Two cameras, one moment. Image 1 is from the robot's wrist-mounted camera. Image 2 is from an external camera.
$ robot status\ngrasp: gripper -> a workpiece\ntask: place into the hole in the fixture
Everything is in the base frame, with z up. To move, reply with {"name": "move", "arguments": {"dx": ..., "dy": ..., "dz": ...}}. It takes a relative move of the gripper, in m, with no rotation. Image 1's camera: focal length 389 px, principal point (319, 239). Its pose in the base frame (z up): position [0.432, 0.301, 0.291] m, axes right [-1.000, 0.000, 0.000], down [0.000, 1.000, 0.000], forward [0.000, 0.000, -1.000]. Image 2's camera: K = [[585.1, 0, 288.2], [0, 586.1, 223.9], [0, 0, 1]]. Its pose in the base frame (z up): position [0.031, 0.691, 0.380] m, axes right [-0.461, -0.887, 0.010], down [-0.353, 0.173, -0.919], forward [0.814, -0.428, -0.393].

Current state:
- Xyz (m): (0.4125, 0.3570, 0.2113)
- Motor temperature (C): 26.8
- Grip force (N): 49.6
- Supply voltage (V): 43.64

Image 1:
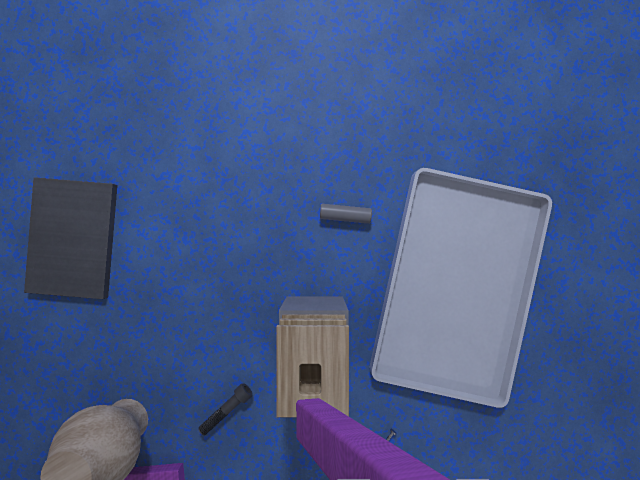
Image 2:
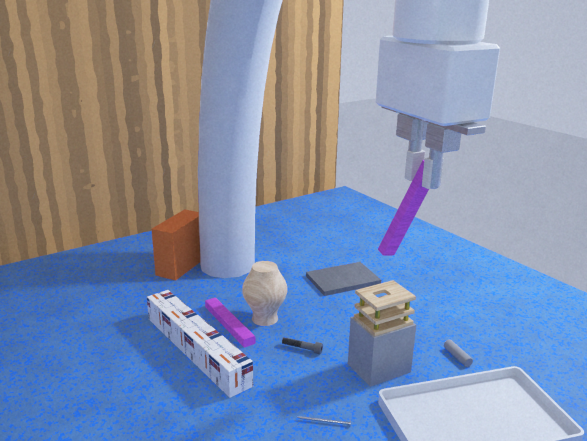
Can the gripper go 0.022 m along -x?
{"name": "move", "arguments": {"dx": -0.0220, "dy": 0.0000, "dz": 0.0000}}

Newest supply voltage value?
43.64 V
